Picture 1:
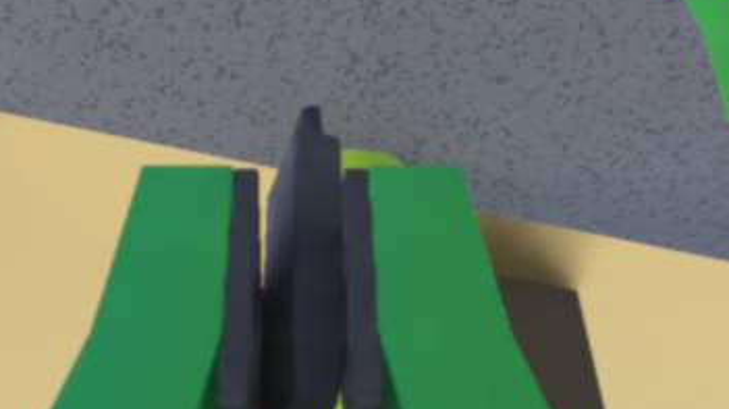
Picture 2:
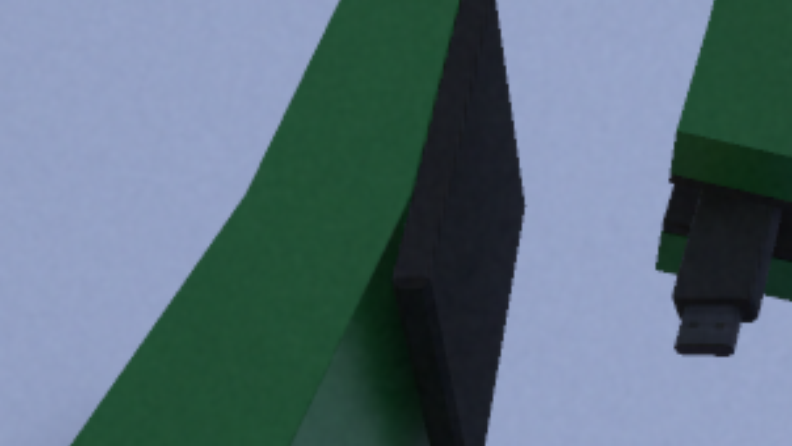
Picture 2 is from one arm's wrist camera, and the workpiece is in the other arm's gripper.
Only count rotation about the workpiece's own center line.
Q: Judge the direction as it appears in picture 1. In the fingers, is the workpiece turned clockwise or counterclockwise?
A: clockwise
